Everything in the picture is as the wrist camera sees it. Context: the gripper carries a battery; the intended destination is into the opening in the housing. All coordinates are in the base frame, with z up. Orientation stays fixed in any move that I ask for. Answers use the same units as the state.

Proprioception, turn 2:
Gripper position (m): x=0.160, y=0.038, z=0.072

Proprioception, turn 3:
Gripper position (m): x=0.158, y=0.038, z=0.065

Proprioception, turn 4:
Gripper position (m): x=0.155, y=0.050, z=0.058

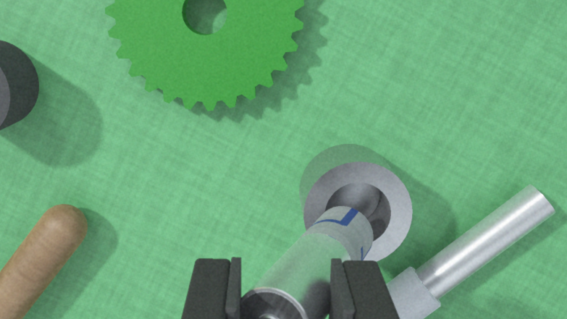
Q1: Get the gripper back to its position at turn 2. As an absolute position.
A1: x=0.160, y=0.038, z=0.072
